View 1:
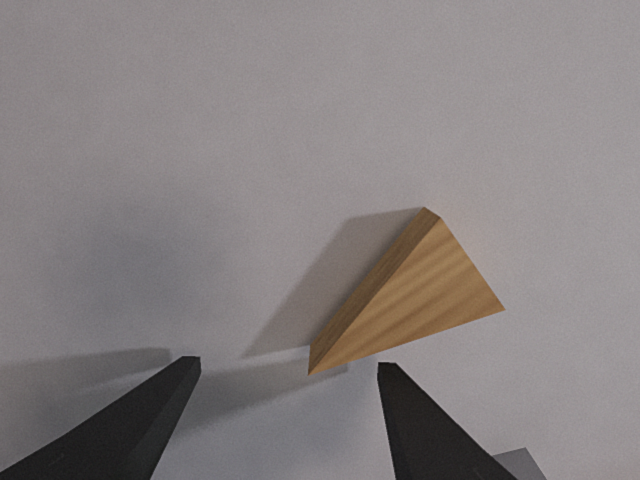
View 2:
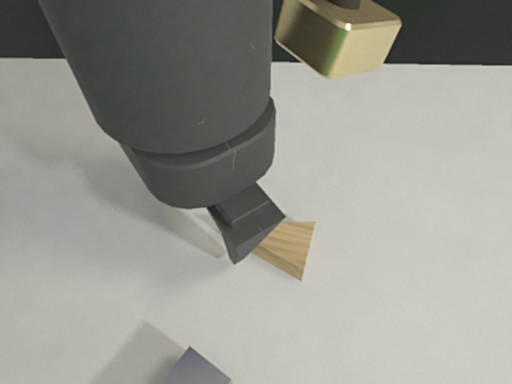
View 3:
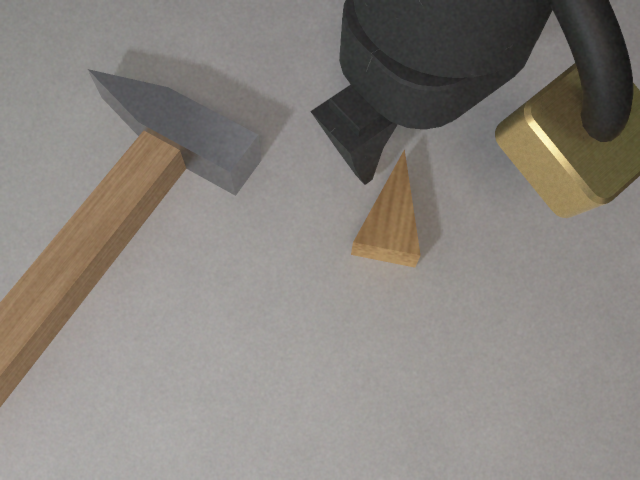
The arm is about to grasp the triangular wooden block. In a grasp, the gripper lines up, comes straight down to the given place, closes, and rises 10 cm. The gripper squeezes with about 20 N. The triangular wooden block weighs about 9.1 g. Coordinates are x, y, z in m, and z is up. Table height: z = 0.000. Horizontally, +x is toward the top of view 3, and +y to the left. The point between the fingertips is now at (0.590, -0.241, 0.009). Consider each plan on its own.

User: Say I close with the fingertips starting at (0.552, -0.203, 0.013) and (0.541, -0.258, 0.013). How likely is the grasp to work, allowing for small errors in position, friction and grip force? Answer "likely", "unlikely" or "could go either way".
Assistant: likely

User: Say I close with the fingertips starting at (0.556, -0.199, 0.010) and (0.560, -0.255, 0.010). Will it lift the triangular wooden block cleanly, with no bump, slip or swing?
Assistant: Yes.

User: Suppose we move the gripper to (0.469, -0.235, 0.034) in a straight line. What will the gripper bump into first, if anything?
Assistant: The triangular wooden block

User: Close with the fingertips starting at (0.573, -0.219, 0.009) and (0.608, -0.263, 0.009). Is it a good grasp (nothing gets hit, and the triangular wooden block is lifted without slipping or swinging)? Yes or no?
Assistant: No

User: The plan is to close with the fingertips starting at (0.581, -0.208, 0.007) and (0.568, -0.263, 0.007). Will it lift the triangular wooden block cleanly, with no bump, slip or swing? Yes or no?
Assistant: Yes

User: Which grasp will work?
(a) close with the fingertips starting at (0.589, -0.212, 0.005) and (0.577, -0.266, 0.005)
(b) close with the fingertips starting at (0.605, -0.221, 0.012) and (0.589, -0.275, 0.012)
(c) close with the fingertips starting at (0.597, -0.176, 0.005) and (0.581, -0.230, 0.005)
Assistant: (a)

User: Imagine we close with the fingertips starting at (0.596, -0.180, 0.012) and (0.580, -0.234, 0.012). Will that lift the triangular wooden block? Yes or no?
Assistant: No

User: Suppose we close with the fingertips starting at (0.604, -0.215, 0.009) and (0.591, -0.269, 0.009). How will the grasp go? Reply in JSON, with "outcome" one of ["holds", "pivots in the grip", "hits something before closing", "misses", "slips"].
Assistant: {"outcome": "misses"}

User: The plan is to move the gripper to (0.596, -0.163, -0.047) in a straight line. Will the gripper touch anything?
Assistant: Yes.

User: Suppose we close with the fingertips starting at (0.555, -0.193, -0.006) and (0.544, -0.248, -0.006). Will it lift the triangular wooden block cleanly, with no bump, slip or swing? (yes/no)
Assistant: no
